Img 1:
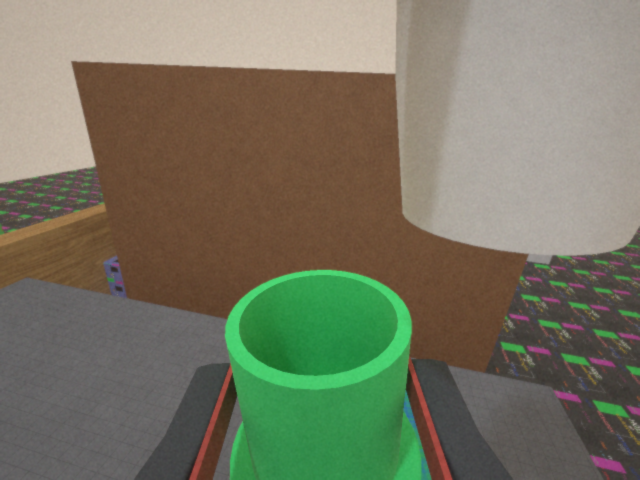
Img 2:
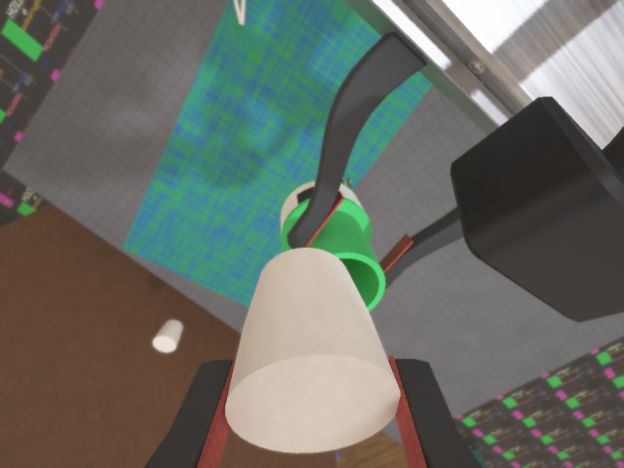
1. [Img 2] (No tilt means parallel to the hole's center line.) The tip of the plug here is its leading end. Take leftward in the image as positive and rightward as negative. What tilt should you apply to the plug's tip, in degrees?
2°
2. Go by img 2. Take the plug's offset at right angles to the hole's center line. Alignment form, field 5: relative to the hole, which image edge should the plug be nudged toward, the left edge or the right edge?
Right edge
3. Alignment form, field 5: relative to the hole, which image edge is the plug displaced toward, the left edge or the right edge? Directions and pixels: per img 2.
Left edge
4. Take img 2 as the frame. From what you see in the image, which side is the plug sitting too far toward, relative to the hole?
The left
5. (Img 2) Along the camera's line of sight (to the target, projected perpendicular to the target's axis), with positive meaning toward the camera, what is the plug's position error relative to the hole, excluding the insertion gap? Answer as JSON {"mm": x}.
{"mm": 28.2}
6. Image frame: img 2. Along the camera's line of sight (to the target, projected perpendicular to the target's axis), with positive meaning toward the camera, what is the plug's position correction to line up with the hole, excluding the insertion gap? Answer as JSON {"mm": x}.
{"mm": -28.2}
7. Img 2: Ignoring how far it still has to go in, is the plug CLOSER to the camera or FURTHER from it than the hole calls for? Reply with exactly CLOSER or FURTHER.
CLOSER
